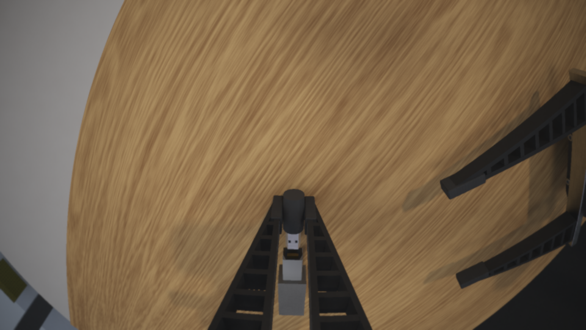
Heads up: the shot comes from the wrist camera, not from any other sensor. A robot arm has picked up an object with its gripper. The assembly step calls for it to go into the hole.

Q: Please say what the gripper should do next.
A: It's lined up and straight, so push it straight in.

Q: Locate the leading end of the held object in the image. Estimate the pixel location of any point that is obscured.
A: (293, 244)

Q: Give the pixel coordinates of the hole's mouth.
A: (292, 253)

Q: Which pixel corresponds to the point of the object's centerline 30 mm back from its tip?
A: (293, 199)

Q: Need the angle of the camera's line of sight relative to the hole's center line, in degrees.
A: 46°

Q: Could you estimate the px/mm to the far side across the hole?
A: 1.2

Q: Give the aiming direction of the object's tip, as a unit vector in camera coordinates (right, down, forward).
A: [-0.01, 0.90, 0.43]

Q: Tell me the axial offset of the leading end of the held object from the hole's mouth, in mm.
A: 6.5 mm

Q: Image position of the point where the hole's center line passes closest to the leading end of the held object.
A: (292, 245)

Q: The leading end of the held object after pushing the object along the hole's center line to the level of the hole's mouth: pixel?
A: (292, 253)
